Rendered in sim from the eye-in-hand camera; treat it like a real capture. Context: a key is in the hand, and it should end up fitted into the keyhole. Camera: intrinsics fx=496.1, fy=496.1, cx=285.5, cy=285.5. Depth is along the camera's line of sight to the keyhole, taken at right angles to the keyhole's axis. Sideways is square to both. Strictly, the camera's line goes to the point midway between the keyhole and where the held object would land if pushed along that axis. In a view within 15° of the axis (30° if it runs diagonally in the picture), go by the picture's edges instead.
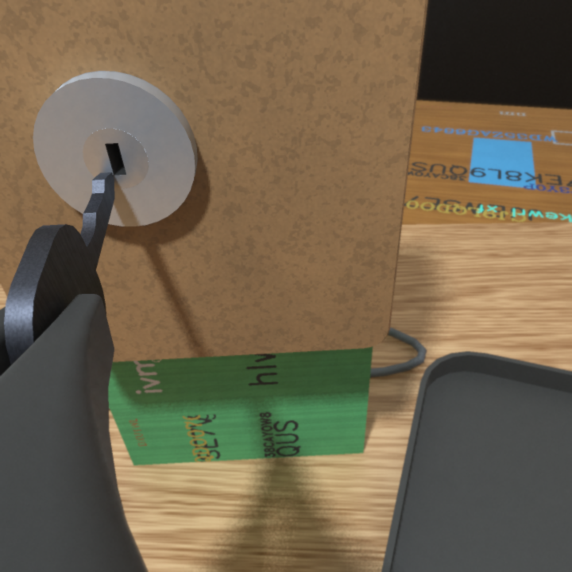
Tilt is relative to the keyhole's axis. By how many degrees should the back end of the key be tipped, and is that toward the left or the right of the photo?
7°, toward the left.
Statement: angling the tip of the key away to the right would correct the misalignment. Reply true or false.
true
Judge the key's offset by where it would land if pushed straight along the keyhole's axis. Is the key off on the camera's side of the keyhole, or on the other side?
the other side
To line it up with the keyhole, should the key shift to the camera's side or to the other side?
the camera's side
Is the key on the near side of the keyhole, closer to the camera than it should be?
No
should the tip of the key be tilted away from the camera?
yes
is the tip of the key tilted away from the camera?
no
